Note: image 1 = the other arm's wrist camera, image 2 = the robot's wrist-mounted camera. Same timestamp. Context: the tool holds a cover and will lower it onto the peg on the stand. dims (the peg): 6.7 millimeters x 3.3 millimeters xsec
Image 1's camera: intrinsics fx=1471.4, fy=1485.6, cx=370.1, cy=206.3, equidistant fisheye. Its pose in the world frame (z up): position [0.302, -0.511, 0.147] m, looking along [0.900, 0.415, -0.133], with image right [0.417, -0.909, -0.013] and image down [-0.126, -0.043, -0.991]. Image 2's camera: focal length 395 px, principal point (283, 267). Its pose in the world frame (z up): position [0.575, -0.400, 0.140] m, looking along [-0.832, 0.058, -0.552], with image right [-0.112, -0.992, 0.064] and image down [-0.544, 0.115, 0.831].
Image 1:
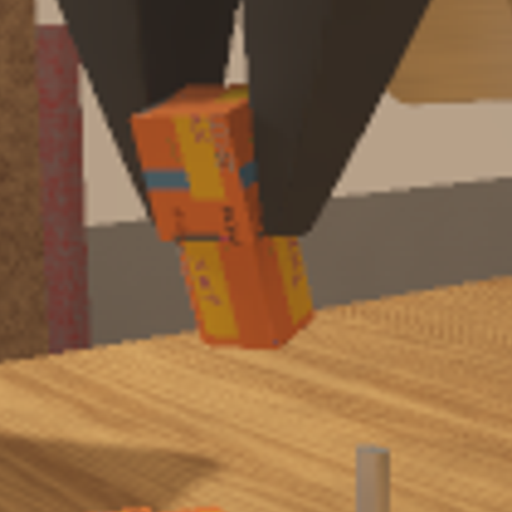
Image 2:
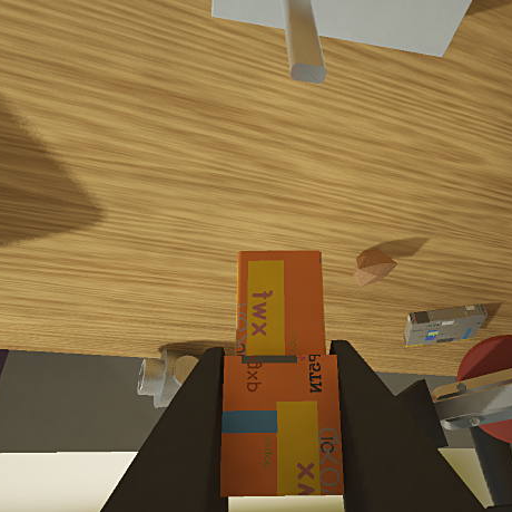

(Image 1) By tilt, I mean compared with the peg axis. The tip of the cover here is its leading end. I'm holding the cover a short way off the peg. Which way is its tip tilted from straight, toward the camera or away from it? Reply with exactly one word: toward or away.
away
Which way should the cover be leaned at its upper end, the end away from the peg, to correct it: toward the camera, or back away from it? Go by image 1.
Back away from it
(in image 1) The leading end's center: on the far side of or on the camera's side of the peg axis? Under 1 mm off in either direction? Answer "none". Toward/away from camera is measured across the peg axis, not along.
Camera's side
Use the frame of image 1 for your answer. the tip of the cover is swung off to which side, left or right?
right
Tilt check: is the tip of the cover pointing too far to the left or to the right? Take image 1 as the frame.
right
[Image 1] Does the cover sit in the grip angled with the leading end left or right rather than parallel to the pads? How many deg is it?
Right, 3°
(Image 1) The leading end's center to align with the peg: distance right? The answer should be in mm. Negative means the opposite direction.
+19.1
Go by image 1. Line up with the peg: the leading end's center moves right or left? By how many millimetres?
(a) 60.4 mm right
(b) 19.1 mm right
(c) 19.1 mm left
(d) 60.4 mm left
b
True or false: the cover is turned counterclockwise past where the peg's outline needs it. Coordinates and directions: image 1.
True
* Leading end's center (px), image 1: (259, 332)
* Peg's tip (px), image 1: (372, 449)
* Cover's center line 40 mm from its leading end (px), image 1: (204, 100)
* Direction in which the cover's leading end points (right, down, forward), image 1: [0.19, 0.93, 0.32]
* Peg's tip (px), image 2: (308, 73)
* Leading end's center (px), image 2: (279, 261)
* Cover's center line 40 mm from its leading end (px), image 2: (282, 485)
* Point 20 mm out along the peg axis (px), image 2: (321, 144)
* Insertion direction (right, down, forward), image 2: [-0.06, -0.83, 0.55]
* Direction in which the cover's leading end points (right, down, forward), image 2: [-0.01, -0.95, 0.32]
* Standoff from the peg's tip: 25.3 mm
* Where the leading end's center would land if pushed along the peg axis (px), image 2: (273, 172)
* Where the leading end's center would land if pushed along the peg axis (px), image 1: (263, 479)
